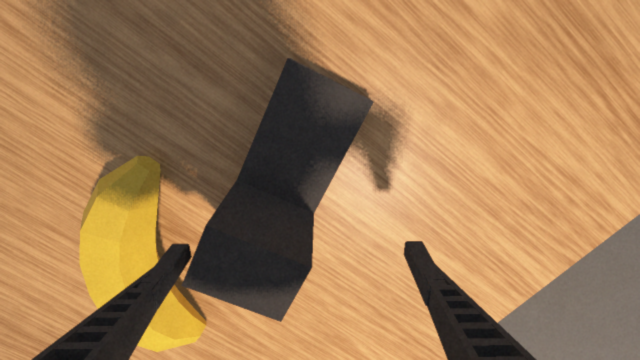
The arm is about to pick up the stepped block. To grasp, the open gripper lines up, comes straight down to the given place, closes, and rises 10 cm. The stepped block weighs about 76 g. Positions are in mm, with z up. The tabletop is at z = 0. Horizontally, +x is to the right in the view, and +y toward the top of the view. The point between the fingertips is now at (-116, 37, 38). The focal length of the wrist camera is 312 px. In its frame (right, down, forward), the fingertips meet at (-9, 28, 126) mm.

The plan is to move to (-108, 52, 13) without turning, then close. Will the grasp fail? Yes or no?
Yes

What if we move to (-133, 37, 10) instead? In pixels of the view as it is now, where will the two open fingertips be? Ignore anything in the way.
(179, 217) and (354, 215)

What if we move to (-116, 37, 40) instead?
(189, 253) and (405, 250)

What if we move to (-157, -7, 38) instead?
(115, 332) and (303, 330)

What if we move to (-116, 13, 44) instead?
(194, 307) and (401, 305)
